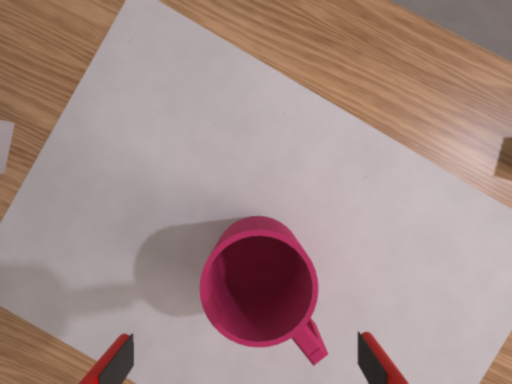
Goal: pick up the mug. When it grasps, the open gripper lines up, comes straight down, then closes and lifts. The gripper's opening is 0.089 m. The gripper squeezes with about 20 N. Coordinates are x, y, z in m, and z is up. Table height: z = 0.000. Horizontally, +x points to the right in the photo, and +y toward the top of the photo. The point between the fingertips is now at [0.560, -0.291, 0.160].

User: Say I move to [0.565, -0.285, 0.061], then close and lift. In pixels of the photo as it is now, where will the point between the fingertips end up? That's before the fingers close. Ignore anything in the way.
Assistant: [256, 272]

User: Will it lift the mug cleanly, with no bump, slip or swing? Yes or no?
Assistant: Yes
